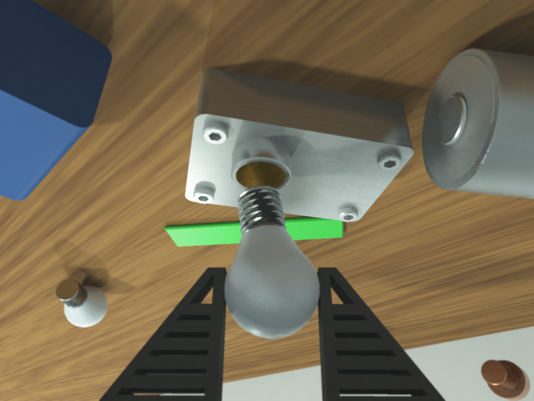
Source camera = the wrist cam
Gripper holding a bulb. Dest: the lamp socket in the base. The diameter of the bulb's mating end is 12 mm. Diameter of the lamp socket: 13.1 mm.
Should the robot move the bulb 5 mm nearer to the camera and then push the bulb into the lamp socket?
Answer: No. Tilt the bulb's rear end 8 degrees to the left, pivoting on its leading end. Then make that move, and slide it straight in.
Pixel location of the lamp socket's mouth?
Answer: [260, 176]
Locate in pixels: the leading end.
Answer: [259, 197]
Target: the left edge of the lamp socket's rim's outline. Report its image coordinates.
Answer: [235, 176]
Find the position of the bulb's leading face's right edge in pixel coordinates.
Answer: [280, 195]
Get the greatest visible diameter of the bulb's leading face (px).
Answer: 43
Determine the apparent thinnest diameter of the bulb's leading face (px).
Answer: 23
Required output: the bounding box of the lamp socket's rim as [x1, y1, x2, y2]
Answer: [235, 161, 285, 190]
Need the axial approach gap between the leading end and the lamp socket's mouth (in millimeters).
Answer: 3
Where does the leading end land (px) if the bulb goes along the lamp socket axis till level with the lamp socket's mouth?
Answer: [259, 187]
